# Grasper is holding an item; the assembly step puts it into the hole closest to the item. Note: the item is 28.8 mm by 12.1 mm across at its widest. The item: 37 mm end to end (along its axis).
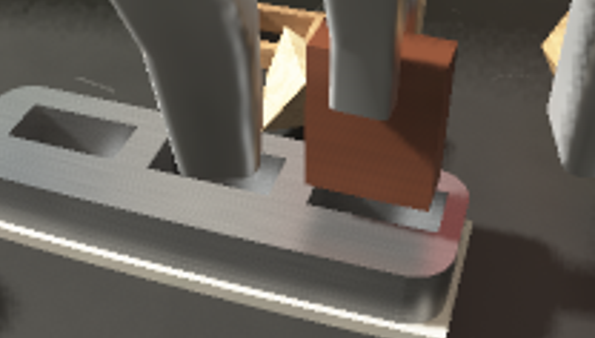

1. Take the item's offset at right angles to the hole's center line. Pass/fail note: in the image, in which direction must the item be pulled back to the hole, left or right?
Right

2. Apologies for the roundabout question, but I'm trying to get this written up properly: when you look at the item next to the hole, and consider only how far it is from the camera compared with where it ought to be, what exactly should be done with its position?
Move it farther from the camera

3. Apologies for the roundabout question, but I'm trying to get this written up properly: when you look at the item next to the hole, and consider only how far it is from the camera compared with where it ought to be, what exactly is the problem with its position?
It's too close to the camera

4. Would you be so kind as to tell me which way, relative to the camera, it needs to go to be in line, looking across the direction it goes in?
Away from the camera
